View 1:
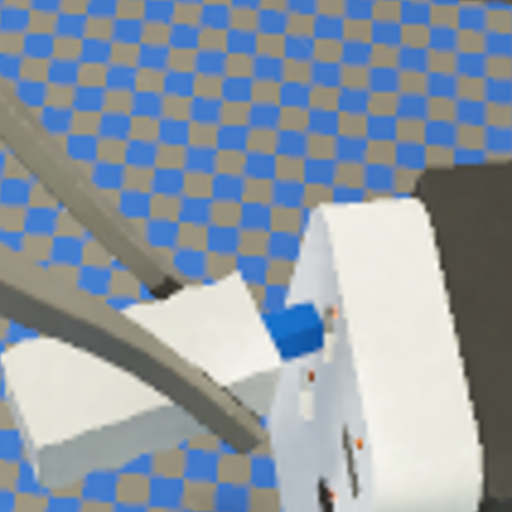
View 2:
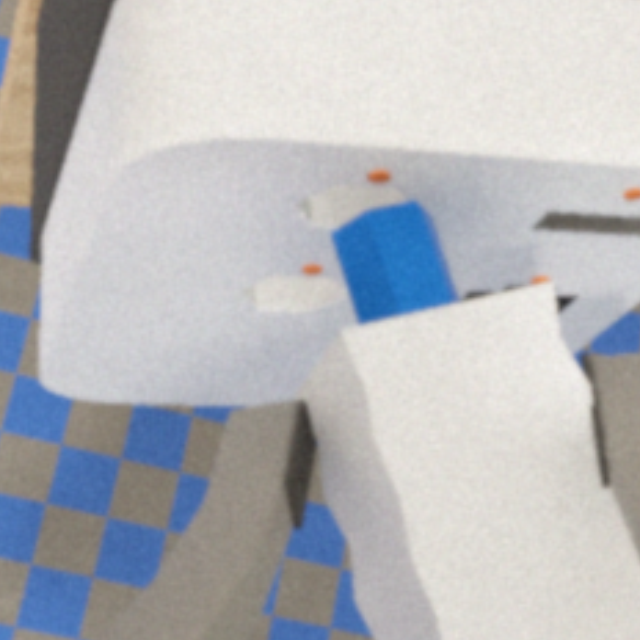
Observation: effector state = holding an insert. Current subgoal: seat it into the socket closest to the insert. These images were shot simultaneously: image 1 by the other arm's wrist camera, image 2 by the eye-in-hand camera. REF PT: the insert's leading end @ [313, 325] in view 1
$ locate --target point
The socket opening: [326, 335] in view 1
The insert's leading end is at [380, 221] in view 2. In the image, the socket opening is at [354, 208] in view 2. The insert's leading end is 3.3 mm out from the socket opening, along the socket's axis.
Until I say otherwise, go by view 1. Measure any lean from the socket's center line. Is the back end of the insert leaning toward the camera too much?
Yes

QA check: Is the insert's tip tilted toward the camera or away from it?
The tip is tilted 8° away from the camera.

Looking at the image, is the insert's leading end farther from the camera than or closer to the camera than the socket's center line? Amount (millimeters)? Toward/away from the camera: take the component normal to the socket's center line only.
Closer, 5 mm

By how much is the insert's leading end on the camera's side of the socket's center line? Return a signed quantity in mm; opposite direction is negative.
5

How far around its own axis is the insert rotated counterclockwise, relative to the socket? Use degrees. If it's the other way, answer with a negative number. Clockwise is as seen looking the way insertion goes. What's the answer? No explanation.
2

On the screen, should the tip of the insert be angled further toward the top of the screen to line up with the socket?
No

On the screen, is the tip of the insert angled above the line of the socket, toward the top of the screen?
Yes

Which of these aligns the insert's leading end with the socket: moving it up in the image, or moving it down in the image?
Down

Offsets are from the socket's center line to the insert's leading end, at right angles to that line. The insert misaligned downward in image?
No

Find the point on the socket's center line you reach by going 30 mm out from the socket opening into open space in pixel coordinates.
[153, 351]

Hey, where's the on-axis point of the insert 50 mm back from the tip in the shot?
[30, 420]

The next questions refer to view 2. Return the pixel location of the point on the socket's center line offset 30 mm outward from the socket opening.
[370, 548]

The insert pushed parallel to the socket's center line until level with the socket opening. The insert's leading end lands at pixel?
[378, 186]

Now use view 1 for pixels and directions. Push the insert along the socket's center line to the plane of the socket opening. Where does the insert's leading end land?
[333, 323]

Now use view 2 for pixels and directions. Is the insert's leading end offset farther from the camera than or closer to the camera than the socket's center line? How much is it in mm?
Closer, 5 mm
